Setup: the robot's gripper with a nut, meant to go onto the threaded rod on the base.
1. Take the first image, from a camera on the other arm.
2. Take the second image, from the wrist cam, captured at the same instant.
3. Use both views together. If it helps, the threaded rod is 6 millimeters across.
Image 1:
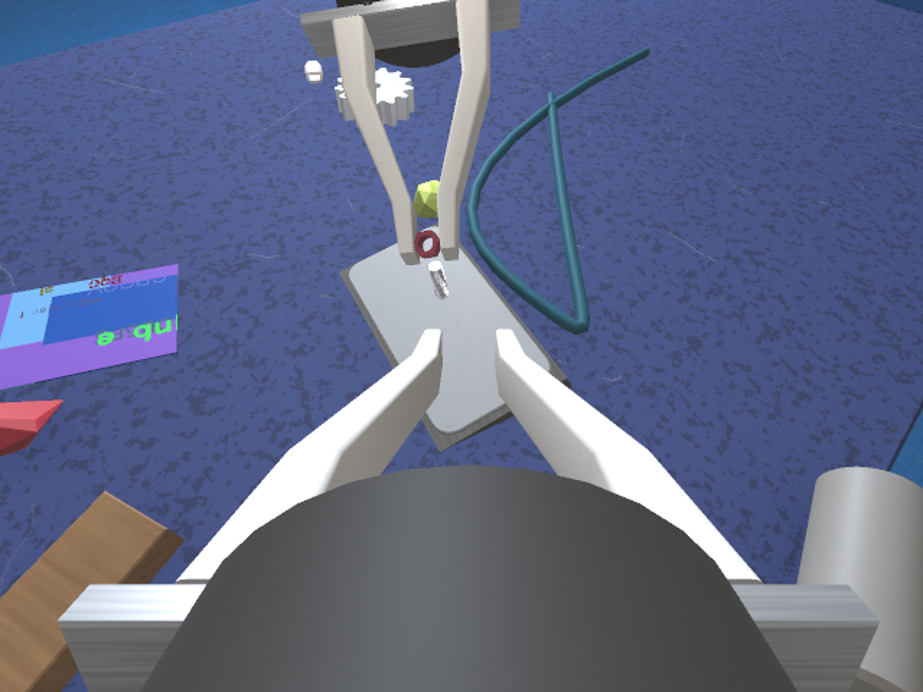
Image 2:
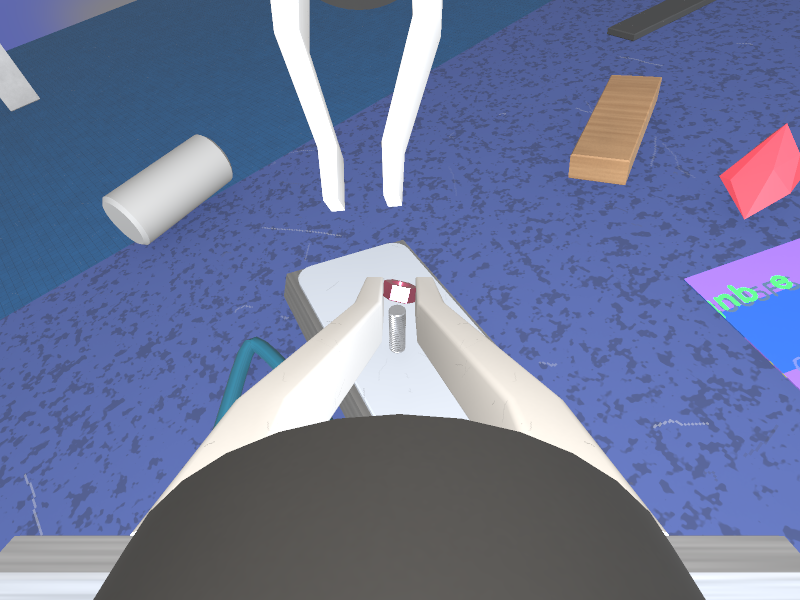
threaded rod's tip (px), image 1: (434, 266)
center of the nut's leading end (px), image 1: (430, 245)
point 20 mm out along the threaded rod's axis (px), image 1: (424, 230)
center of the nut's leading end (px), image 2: (397, 299)
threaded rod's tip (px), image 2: (397, 310)
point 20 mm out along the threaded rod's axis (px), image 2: (397, 263)
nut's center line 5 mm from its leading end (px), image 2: (401, 284)
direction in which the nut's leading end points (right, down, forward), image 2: [-0.23, 0.95, 0.23]
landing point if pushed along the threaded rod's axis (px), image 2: (397, 317)
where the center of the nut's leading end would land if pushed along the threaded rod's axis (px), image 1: (434, 259)

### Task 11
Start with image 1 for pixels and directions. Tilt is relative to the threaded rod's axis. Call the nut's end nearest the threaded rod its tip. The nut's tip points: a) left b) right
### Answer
b

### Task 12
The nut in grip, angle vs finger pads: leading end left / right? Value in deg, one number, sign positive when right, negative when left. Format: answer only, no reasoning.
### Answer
13

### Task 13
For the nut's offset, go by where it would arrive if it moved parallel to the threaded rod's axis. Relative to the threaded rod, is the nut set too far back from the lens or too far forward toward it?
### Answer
Too far back from the lens, 3 mm.

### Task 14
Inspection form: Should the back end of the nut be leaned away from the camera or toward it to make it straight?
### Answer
The back end should be leaned 27° away from the camera.

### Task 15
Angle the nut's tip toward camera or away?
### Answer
toward
